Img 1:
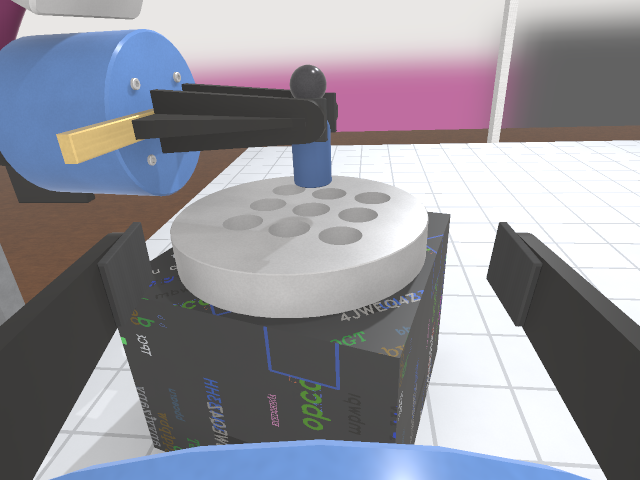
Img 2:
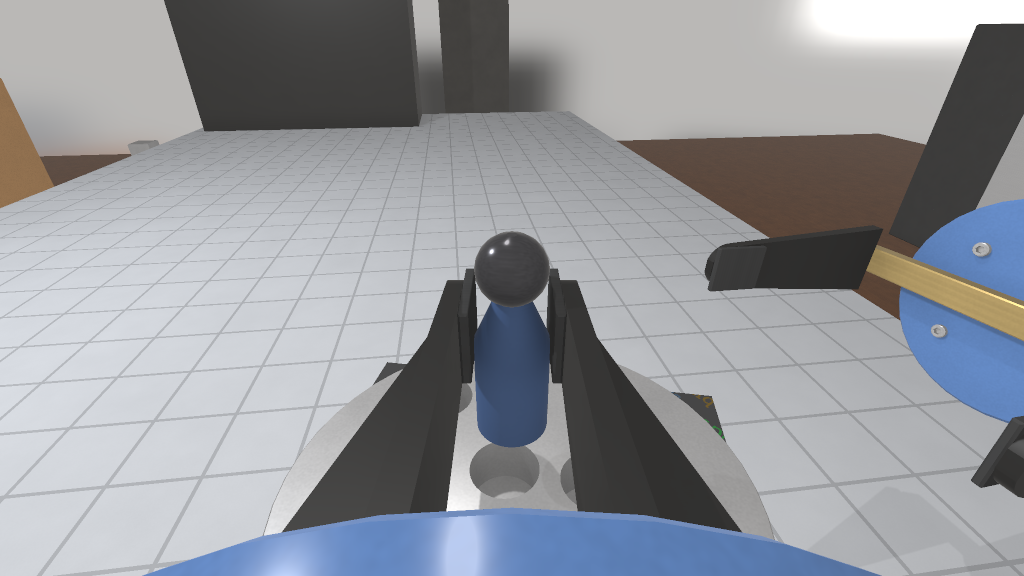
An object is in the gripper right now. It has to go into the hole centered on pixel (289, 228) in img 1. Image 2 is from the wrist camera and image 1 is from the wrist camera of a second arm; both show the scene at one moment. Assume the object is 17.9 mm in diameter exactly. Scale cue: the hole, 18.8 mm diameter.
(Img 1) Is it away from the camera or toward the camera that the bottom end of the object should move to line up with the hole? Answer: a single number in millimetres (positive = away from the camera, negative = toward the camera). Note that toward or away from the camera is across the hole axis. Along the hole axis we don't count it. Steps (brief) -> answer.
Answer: Img 1: lower end at x=313, y=182, hole at x=289, y=228
Img 2: lower end at x=512, y=421, hole at x=596, y=480
Let g be the gap along the axis, d the offset away from img 1's camera, and s the offset to the right in img 1
s ≈ 12.3 mm
In img 1 it looks 21.0 mm out along the axis: 0.92 g + 0.4 d - 0.01 s = 21.0
In img 2 it looks -22.9 mm across the axis (right is positive): -0.85 d - 0.53 s = -22.9
Solving: g = 14.6 mm, d = 19.3 mm
=> -19.3
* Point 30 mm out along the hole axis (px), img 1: x=284, y=162
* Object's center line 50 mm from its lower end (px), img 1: x=307, y=69
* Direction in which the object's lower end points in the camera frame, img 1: [0.04, 0.90, 0.43]
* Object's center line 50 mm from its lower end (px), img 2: x=512, y=242
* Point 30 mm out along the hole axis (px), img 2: x=607, y=392
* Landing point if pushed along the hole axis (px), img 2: x=512, y=461
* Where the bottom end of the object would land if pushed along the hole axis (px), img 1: x=314, y=211
